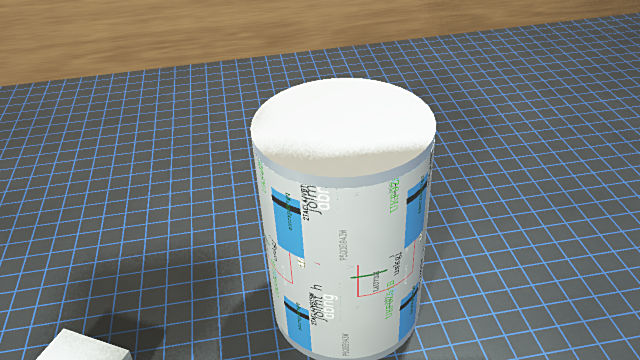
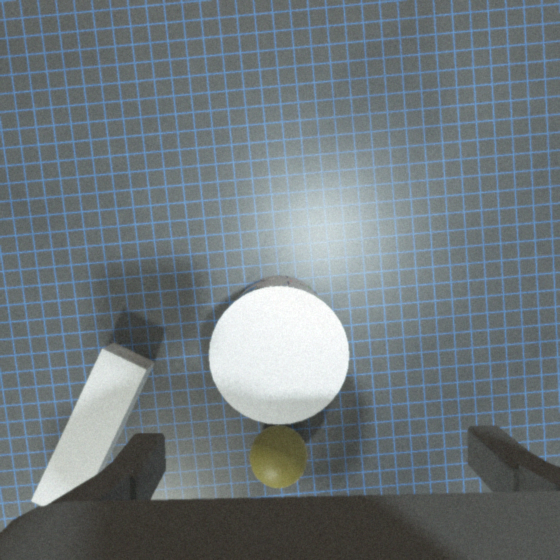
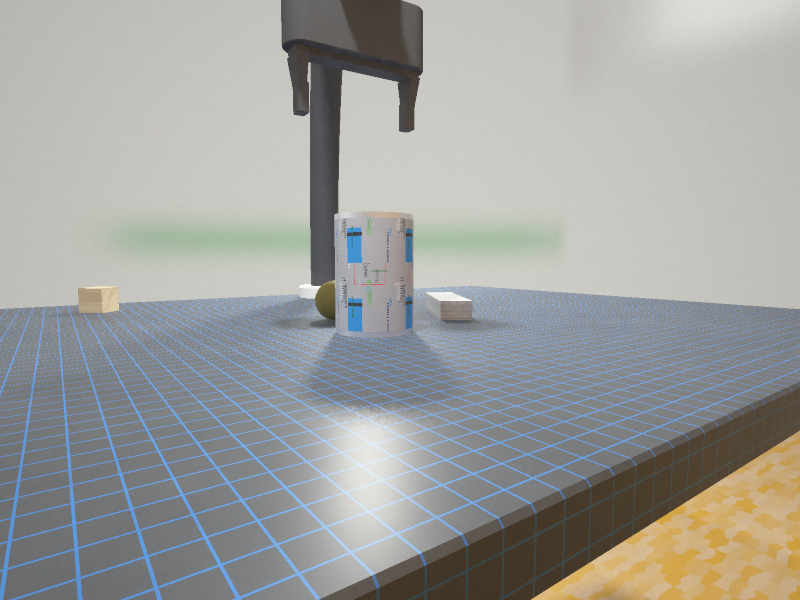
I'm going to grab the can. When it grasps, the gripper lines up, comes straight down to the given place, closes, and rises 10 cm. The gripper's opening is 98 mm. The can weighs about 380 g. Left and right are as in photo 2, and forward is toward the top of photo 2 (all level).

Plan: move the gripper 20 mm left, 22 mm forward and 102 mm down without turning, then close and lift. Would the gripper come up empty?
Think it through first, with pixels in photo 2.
Open fingertips: (180, 326) and (352, 322)
Their height above the table: 92 mm
Way in: clear.
The fingers overlap it by 18 mm from their tips.
Width at the pads: 70 mm
Once gripped, the pads press on it about 15° from head-on.
Weight: about 380 g
Center of mass: (279, 335), 14 mm horizontally from the middle of where it's gripped
The pads can hold that.
Answer: No.

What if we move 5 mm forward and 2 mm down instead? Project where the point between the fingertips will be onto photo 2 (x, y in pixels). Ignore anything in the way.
(315, 430)

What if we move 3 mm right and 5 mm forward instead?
(325, 435)

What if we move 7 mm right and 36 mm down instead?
(325, 406)
